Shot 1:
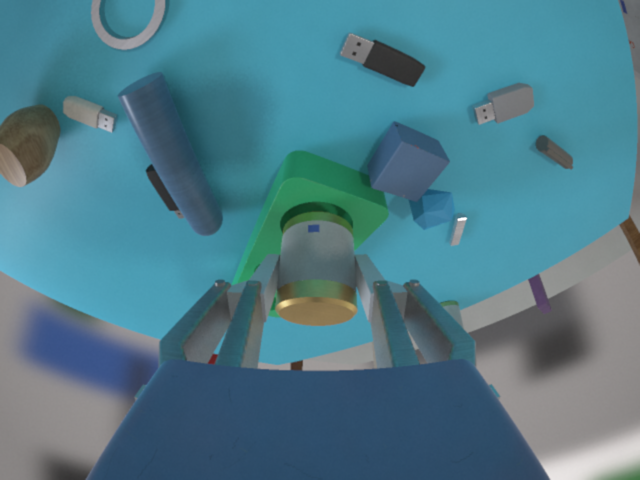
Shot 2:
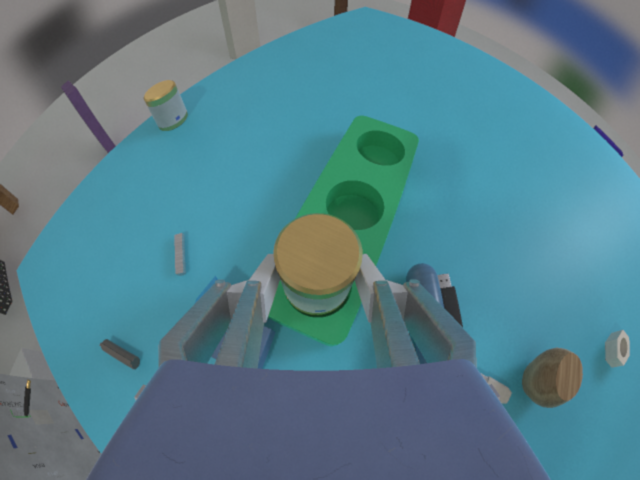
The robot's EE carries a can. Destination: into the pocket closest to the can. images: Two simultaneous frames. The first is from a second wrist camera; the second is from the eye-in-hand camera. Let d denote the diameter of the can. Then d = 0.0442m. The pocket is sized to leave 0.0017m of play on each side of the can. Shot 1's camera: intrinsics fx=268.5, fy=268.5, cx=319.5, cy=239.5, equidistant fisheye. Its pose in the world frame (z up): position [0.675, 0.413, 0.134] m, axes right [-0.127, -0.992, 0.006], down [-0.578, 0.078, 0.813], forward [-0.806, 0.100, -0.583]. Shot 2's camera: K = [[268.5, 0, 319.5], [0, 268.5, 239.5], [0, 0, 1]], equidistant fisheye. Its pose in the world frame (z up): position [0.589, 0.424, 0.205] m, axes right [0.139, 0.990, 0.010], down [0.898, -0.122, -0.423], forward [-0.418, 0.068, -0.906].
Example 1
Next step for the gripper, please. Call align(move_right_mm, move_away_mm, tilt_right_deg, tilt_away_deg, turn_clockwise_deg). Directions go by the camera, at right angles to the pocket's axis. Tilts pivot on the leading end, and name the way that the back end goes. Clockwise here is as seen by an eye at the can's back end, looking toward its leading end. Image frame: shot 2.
align(1.0, 0.9, -1, -1, 0)
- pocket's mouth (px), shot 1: (316, 226)
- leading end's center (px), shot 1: (318, 231)
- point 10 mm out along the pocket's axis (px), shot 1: (316, 239)
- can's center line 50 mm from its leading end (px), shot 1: (316, 306)
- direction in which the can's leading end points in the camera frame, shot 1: [0.01, -0.83, 0.56]
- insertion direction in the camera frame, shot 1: [-0.01, -0.81, 0.58]
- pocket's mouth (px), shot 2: (317, 283)
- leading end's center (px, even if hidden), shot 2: (316, 283)
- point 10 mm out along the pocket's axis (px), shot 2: (317, 279)
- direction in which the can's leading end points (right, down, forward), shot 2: [-0.03, 0.44, 0.90]
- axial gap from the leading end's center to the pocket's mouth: 4.7 mm
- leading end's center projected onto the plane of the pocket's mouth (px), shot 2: (316, 285)
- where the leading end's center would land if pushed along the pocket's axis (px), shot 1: (318, 226)
